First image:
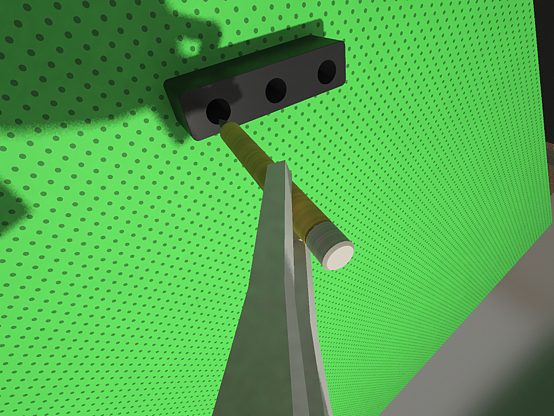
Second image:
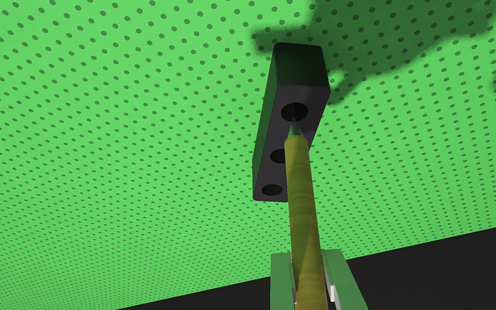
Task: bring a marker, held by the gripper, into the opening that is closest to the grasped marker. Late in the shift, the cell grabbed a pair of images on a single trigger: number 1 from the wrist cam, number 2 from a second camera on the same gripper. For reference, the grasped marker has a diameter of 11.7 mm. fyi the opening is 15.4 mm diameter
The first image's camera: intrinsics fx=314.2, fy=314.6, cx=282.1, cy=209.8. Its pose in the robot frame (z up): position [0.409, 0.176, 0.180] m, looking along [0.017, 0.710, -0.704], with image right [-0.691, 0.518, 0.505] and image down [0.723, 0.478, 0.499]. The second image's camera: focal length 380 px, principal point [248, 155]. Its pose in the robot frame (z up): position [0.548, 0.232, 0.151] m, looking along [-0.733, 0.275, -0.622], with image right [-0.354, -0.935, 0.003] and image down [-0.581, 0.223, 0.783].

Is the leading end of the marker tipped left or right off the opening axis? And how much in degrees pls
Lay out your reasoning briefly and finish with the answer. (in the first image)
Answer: Leading end at [219, 119]
50 mm back along its center line: [252, 157]
If it were straight, that would be at [258, 151]
The difference has a component of 6.6 px left
At about 1.98 px/mm, that's 6.6 / 1.98 = 3.3 mm
Its back end leans asin(3.3 / 50) = 4° that way, so its leading end points right
Answer: 4° right
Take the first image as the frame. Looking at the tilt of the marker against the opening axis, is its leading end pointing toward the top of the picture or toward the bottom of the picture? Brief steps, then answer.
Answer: Leading end at [219, 119]
50 mm back along its center line: [252, 157]
If it were straight, that would be at [258, 151]
The difference has a component of 4.1 px toward the bottom of the picture
At about 1.97 px/mm, that's 4.1 / 1.97 = 2.1 mm
Its back end leans asin(2.1 / 50) = 2° that way, so its leading end points toward the top of the picture
Answer: up
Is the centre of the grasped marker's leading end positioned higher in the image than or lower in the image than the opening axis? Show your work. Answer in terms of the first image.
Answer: Leading end at [219, 119], opening at [218, 111]
Gap along the axis ≈ 7.5 mm
Pushed straight in, it lands at [215, 116]
Its miss has a component of 3.7 px toward the bottom of the picture
Scale that way ≈ 1.68 px/mm
Offset = 3.7 / 1.68 = 2.2 mm
Answer: lower
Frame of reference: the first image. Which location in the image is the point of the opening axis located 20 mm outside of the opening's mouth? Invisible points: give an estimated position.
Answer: [231, 121]
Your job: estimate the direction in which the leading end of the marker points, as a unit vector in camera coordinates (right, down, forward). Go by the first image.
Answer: [-0.45, -0.55, 0.71]
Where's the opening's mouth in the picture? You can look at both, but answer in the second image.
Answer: [294, 112]
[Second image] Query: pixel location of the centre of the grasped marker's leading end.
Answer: [293, 118]
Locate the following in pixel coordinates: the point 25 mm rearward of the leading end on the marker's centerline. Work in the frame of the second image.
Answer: [296, 151]
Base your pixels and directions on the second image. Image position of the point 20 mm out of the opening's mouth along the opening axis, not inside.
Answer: [297, 139]
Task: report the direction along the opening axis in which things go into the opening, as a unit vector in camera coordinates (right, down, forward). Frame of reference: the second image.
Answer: [0.00, -0.78, 0.62]
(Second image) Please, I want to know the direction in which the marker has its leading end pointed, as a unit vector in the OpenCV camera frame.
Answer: [0.02, -0.73, 0.68]
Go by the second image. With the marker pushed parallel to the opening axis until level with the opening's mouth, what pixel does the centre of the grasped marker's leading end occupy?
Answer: [292, 108]
